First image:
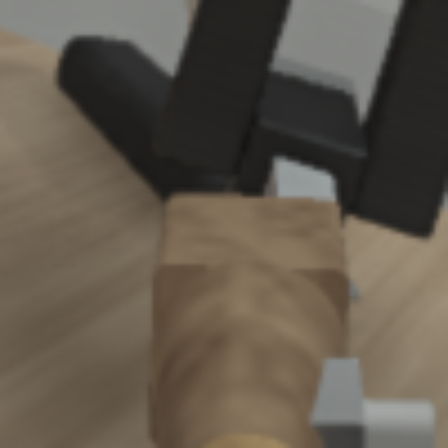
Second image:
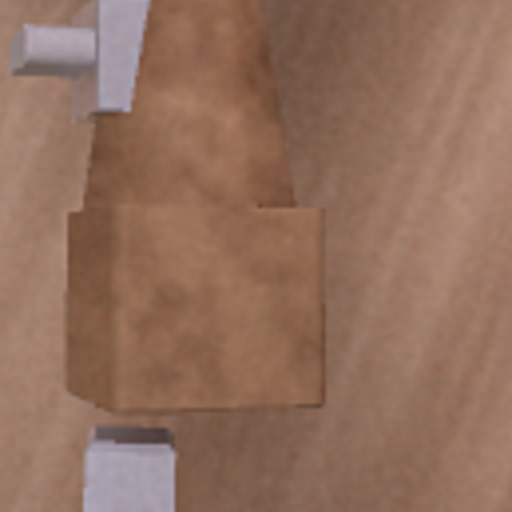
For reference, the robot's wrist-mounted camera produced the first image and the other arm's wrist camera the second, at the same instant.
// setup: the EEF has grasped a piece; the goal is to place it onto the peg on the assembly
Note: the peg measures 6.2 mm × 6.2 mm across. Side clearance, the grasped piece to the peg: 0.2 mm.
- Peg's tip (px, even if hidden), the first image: (299, 266)
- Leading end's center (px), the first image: (251, 277)
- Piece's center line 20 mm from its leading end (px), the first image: (247, 406)
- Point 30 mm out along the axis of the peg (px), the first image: (309, 434)
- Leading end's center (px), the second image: (189, 399)
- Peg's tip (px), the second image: (131, 434)
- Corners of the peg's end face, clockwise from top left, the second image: (96, 425), (166, 427), (168, 444), (93, 442)
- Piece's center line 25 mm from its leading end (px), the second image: (188, 57)
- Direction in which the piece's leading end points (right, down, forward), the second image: [0.00, 0.99, -0.13]
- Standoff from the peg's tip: 2.3 mm
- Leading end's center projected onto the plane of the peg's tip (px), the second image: (188, 431)
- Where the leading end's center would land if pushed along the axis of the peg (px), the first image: (251, 267)

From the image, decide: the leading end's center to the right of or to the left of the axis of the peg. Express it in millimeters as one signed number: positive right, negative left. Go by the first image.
-4.4

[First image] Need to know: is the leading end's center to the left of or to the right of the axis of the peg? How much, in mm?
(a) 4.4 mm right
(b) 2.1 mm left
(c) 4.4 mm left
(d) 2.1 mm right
c

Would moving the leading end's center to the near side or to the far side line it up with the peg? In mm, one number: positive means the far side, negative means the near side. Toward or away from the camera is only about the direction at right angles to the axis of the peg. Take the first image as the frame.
0.0

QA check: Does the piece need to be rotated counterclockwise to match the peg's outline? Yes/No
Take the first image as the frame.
No

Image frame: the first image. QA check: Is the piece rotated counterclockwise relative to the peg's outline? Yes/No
Yes

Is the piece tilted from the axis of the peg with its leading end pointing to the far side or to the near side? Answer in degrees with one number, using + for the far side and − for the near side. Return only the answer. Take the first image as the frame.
-5
